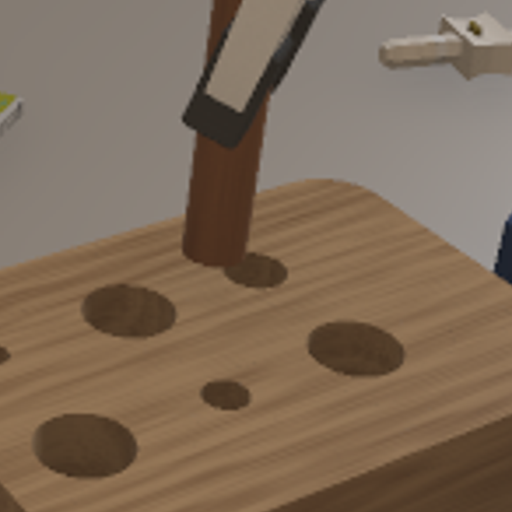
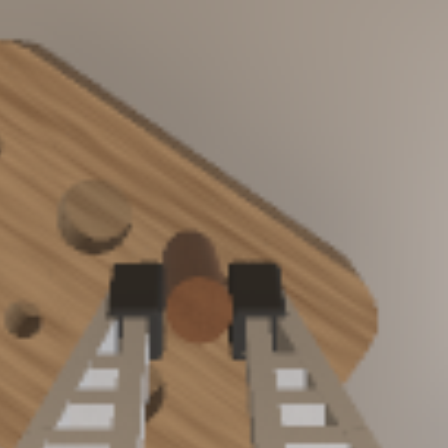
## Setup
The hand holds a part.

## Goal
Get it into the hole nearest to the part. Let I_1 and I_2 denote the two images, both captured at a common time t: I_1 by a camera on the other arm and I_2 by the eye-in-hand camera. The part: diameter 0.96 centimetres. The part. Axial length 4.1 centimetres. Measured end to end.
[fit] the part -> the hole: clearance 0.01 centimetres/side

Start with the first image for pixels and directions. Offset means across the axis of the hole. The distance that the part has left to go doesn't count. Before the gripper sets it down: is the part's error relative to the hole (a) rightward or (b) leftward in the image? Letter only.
b
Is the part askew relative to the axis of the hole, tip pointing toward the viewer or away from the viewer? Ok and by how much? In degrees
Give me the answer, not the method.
Toward, 2°
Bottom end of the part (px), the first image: [213, 251]
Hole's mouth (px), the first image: [254, 270]
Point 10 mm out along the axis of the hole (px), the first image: [263, 212]
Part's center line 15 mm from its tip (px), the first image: [226, 160]
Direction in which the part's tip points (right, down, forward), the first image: [-0.06, 0.83, 0.56]
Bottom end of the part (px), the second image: [189, 257]
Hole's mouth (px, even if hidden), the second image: [198, 288]
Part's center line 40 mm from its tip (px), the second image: [199, 308]
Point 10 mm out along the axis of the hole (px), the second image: [198, 301]
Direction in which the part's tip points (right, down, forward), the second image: [-0.02, -0.05, 1.00]
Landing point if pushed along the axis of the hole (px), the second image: [189, 254]
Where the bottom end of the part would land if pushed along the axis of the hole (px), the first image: [211, 265]
